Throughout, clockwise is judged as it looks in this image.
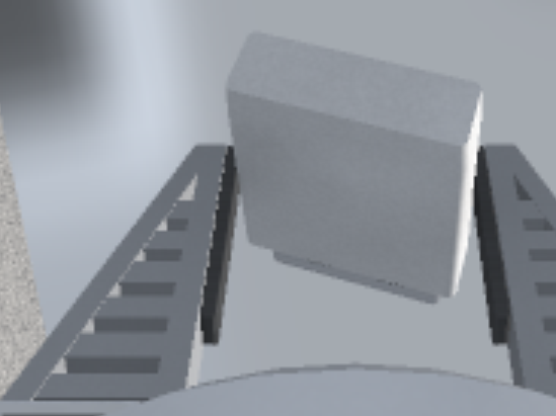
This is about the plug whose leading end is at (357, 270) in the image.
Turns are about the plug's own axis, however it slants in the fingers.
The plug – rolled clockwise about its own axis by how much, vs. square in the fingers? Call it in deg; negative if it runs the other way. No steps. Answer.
17
